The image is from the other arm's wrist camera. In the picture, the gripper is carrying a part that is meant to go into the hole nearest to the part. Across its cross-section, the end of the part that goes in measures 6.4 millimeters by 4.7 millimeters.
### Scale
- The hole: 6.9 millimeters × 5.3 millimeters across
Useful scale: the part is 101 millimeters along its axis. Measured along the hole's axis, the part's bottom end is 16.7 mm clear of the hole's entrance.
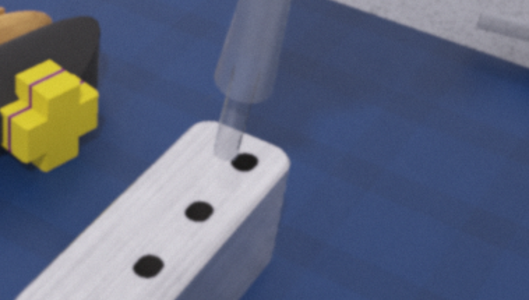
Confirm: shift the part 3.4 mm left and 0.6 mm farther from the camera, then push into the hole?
No. Tilt the part's back end 5 deg left and 4 deg closer to the camera, pivoting on its tip. Turn it 28 deg clockwise, as seen from its back end. Then make that move, and guide it straight in.

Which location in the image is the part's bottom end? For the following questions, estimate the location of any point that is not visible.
[225, 151]

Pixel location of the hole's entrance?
[199, 211]

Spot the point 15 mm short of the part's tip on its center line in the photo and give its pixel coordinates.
[242, 86]

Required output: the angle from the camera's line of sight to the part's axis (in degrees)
56

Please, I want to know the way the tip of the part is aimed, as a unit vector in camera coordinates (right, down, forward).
[-0.10, 0.80, 0.59]

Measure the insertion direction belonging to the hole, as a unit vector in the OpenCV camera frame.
[0.00, 0.77, 0.63]

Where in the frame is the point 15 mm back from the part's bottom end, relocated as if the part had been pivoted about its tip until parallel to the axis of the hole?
[234, 88]

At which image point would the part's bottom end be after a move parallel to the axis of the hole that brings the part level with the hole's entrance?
[215, 216]
